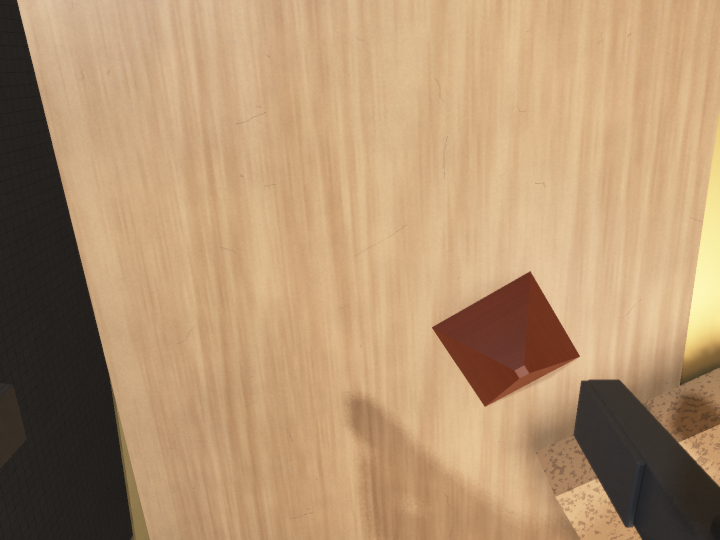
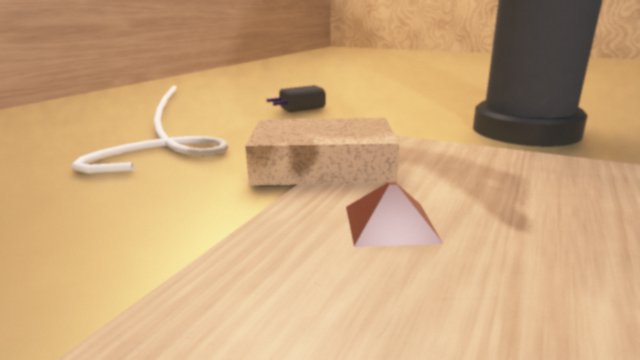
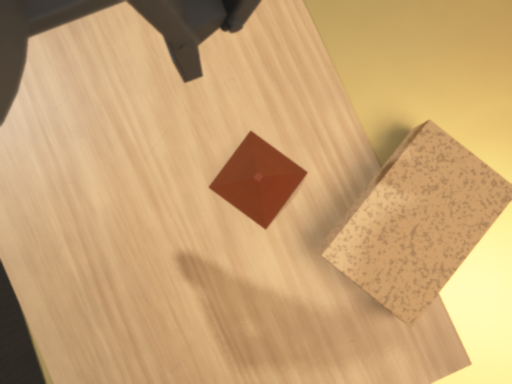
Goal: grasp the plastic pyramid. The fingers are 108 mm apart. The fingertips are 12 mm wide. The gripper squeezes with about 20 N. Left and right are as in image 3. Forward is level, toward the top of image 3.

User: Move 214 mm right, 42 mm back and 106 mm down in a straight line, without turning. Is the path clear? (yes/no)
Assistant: no
